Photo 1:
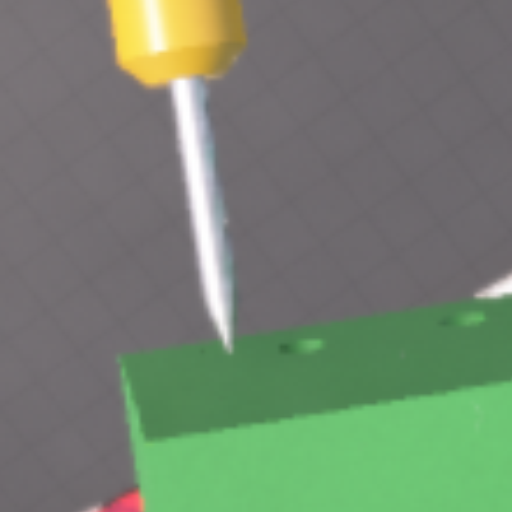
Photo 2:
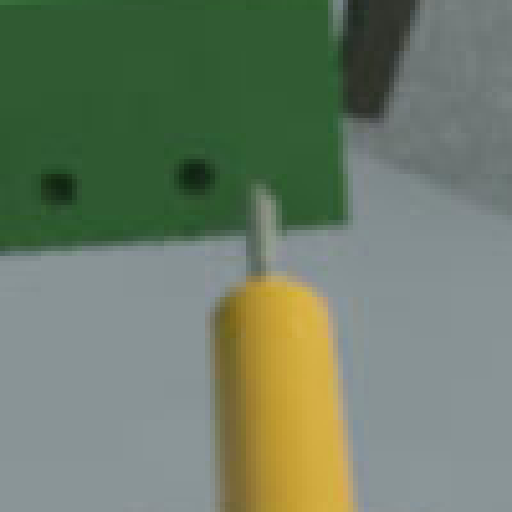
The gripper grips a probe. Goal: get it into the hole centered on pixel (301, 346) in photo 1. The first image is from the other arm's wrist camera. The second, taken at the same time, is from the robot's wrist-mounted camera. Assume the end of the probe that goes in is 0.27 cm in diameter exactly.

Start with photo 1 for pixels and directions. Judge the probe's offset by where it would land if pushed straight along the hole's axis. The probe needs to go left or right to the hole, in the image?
Right

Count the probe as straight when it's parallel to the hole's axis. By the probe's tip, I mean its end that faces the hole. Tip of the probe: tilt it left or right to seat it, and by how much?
Left by 2°

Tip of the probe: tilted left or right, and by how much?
Right by 2°

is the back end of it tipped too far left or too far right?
left

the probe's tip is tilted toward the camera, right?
yes
